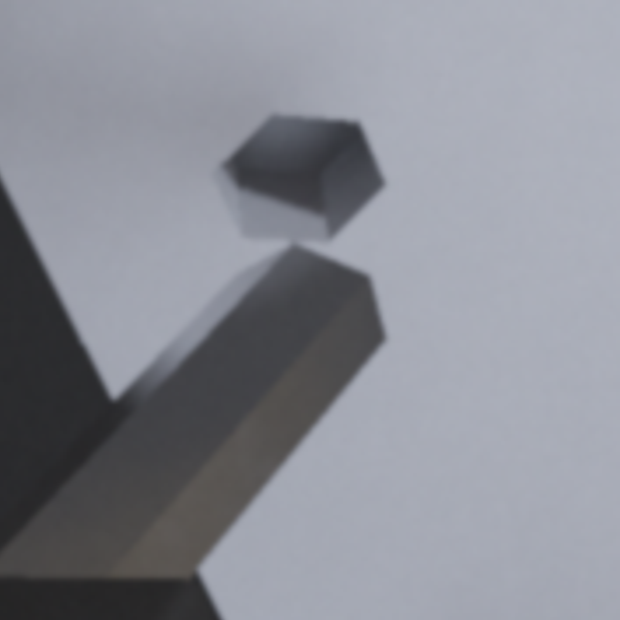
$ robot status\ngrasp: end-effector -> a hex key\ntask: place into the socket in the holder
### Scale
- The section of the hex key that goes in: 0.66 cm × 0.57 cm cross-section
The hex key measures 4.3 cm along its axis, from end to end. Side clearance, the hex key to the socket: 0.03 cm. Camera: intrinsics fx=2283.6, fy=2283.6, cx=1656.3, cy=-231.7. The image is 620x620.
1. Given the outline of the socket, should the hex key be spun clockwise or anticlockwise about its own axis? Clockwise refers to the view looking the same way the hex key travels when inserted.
anticlockwise
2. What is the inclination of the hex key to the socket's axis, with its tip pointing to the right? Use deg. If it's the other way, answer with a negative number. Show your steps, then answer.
Tip at [316, 301]
10 mm back along its center line: [177, 457]
If it were straight, that would be at [332, 418]
The difference has a component of 160.4 px to the left
At about 30.6 px/mm, that's 160.4 / 30.6 = 5.2 mm
Its back end leans asin(5.2 / 10) = 31° that way, so its tip points to the right
Answer: 31
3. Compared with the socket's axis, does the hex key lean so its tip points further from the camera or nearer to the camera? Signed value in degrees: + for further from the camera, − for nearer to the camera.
-7
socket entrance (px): [300, 179]
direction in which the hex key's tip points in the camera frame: [0.00, -0.39, 0.92]
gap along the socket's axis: 12.7 mm
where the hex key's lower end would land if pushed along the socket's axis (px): [300, 178]
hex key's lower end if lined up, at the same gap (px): [317, 302]
